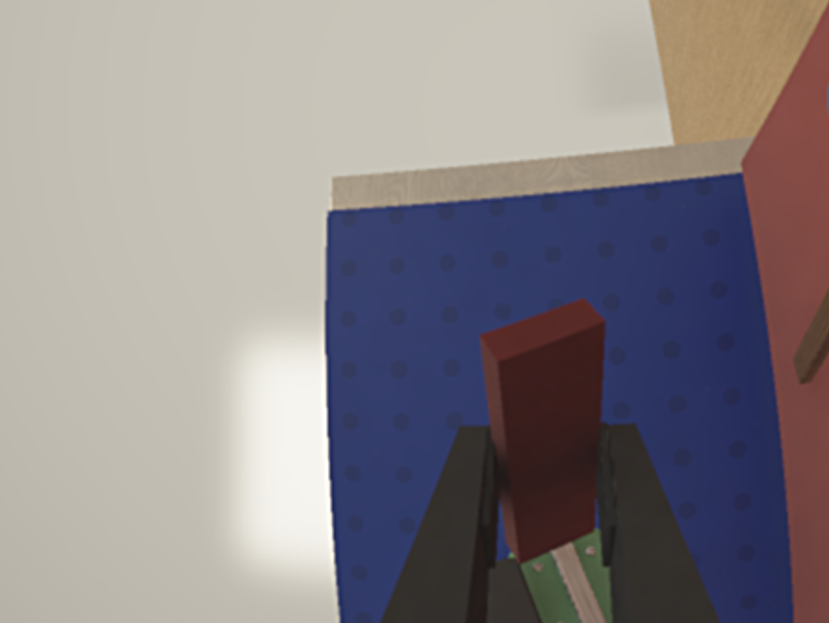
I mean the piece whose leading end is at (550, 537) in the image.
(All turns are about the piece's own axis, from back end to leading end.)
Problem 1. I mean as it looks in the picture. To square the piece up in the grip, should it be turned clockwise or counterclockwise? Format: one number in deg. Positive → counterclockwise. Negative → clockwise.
-27

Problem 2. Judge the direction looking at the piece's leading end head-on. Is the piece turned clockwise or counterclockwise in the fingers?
clockwise
